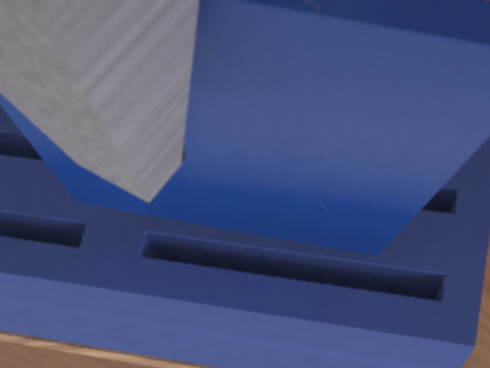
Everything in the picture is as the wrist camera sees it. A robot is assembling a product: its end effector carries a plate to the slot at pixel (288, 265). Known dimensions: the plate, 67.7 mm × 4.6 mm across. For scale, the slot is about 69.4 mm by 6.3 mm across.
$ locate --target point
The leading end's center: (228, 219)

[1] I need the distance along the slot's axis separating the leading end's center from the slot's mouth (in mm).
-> 8.2 mm

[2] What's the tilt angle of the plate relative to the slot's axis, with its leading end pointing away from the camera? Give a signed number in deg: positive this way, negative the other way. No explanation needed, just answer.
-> 14

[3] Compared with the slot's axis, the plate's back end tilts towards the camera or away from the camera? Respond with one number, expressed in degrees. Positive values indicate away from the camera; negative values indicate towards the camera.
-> -14

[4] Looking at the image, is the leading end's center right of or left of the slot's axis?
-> Left

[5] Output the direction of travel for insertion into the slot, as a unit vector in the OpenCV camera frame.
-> [0.10, 0.26, 0.96]

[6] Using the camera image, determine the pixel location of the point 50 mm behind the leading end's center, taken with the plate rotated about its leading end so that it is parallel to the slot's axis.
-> (189, 71)

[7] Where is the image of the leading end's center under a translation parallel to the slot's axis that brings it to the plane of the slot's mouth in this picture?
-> (232, 235)

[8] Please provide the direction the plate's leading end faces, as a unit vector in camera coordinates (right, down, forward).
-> [-0.01, 0.04, 1.00]

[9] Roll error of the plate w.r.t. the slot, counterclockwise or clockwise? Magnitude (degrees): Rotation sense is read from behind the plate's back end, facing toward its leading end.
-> Counterclockwise, 1 deg

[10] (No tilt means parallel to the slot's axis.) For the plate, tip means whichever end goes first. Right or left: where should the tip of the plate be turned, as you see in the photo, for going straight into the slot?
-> right

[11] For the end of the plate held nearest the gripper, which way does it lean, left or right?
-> right

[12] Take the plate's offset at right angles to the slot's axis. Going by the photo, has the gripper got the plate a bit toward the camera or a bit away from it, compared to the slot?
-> A bit away from the camera, 10.1 mm.

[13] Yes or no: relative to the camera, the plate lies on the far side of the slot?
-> Yes

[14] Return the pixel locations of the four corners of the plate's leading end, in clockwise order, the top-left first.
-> (79, 182), (380, 236), (377, 256), (76, 202)

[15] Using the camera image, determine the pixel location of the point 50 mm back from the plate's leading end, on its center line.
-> (225, 137)

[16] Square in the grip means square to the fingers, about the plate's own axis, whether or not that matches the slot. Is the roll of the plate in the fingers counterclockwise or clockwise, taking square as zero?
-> Counterclockwise
